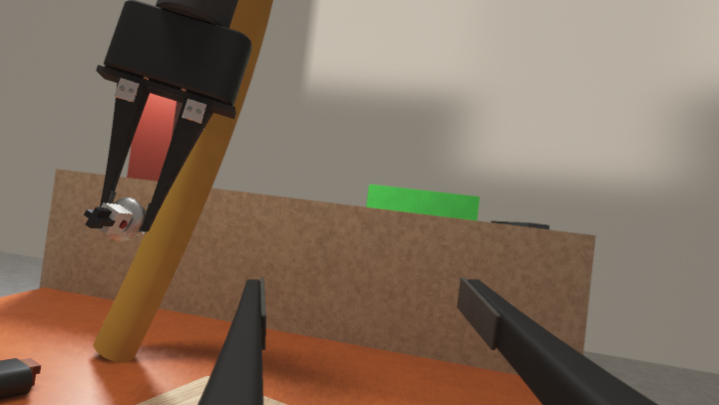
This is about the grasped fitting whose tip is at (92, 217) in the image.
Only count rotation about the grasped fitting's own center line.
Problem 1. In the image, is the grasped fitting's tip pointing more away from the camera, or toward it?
Toward
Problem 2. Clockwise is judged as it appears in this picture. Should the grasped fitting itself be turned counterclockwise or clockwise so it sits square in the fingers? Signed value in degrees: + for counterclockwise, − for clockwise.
14
